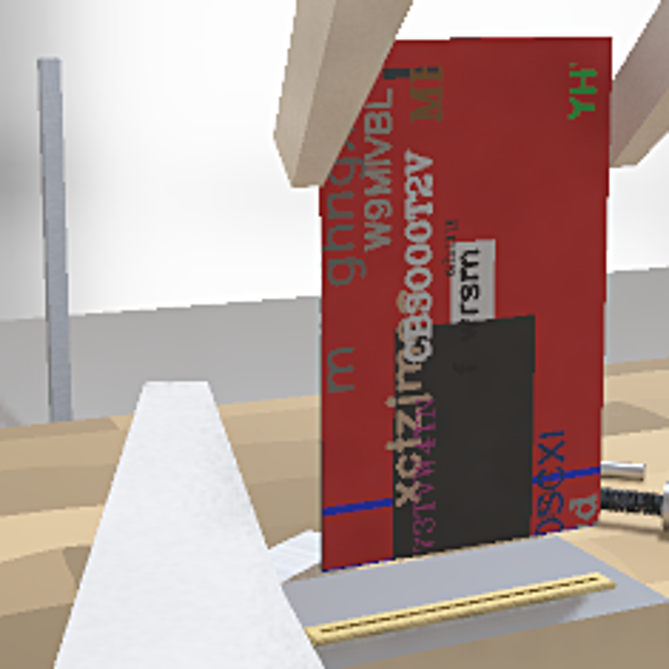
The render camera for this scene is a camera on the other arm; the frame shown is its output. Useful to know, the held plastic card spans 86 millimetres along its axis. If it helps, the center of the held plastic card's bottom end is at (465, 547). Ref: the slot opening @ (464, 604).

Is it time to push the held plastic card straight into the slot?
Yes. It's lined up and straight, so guide it straight in.
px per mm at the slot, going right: 5.9
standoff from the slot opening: 10.1 mm
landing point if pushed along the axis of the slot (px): (465, 603)
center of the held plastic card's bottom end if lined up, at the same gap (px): (465, 547)
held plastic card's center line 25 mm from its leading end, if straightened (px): (466, 404)
